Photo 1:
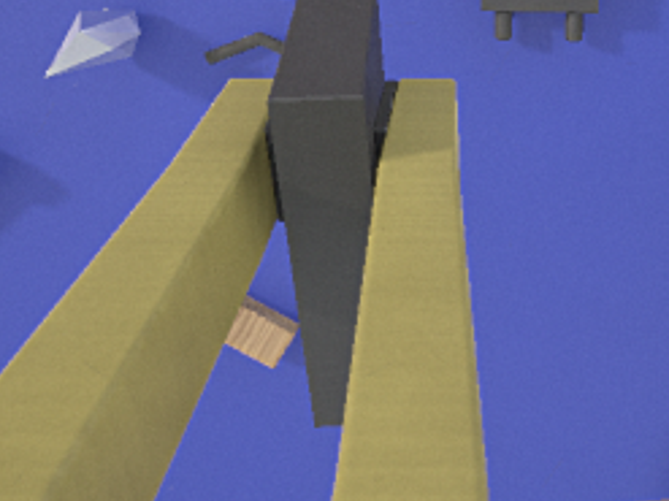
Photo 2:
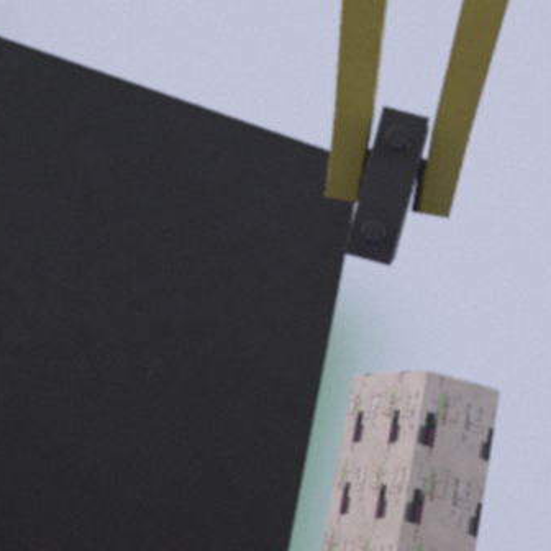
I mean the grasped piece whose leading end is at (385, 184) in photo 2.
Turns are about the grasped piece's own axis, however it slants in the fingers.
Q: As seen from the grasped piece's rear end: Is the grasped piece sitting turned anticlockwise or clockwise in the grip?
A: anticlockwise
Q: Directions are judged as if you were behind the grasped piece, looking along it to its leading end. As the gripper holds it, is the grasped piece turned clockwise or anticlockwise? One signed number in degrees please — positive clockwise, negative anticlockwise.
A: -5
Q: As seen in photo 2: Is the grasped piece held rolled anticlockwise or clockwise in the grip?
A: clockwise
